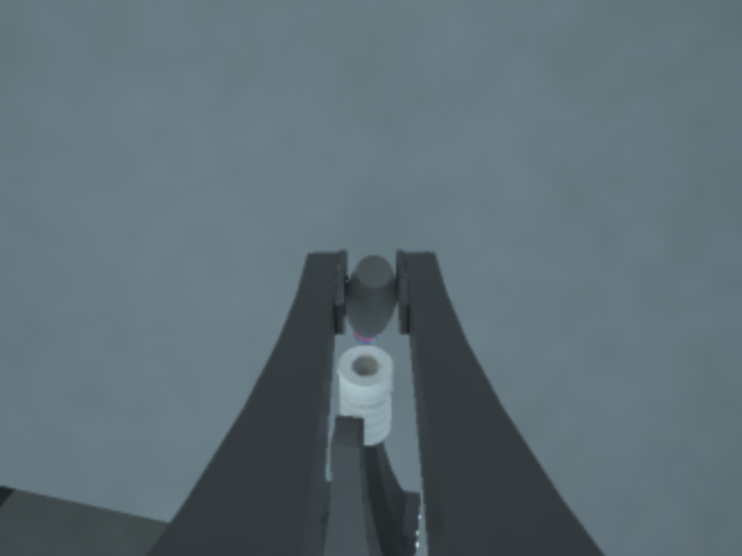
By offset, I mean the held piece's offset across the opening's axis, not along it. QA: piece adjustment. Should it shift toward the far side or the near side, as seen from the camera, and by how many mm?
Near side, 2.8 mm
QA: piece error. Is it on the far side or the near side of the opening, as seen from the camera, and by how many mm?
Far side, 2.8 mm
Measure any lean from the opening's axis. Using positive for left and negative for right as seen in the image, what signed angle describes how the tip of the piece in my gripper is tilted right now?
2.2°
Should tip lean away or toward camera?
toward
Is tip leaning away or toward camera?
away
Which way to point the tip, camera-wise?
Toward the camera.
